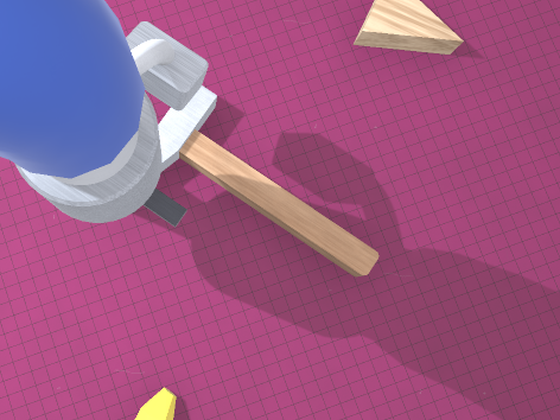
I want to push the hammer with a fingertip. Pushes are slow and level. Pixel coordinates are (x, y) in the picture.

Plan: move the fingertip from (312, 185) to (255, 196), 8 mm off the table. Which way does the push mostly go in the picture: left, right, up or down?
left

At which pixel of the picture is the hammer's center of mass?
(187, 138)

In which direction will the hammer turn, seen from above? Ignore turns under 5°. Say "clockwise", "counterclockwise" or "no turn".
clockwise
